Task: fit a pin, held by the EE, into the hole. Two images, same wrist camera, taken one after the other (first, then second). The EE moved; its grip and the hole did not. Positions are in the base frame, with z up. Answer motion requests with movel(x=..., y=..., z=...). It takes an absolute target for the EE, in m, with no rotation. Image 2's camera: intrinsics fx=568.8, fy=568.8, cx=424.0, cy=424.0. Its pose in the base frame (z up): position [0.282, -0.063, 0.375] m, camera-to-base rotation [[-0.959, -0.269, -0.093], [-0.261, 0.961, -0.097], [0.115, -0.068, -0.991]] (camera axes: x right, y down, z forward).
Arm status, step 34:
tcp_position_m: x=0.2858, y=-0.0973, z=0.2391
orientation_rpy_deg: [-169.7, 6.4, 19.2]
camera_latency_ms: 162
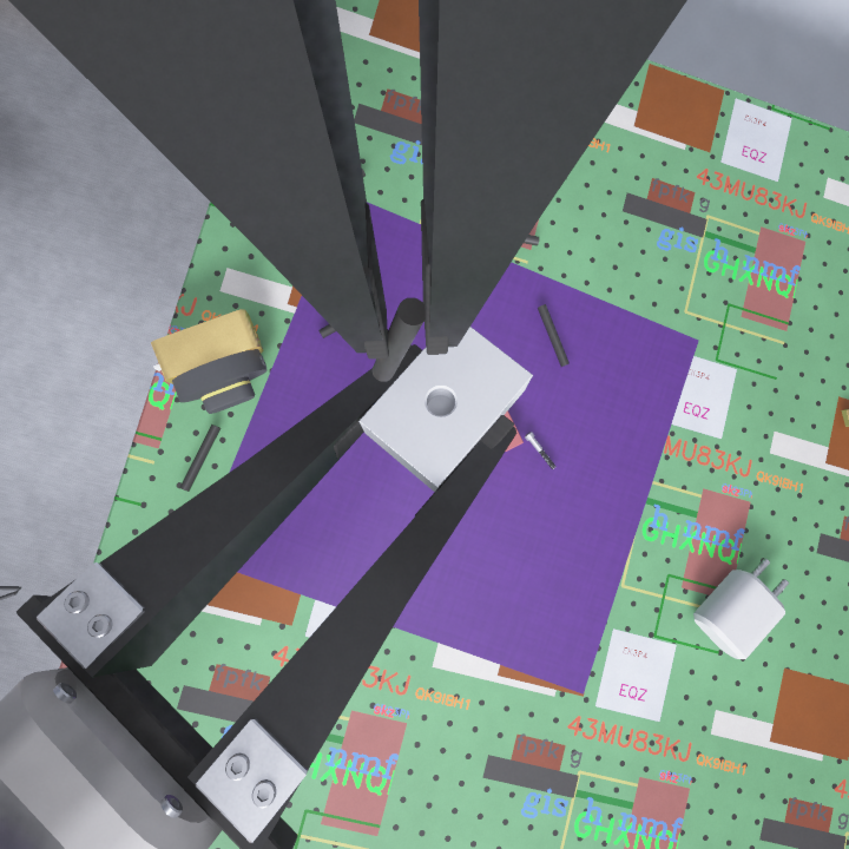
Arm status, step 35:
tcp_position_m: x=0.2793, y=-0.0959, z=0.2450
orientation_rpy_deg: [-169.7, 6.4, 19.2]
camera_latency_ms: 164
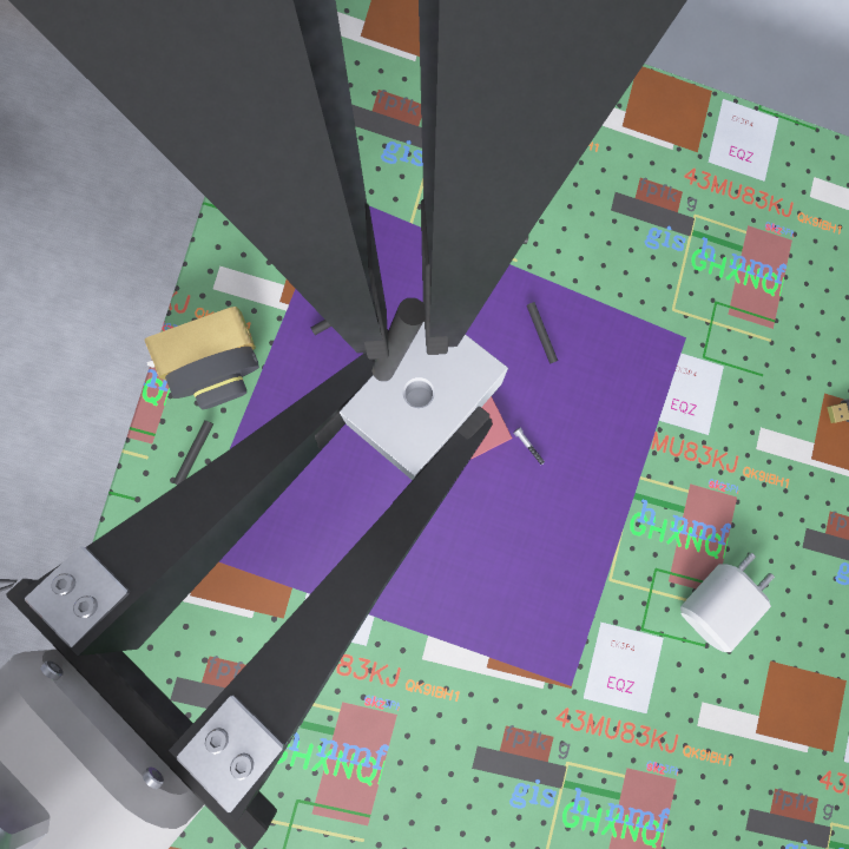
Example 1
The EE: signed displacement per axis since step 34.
x=-0.0065, y=0.0014, z=0.0059
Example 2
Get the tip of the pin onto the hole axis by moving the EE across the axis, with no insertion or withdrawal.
movel(x=0.2693, y=-0.0957, z=0.2467)
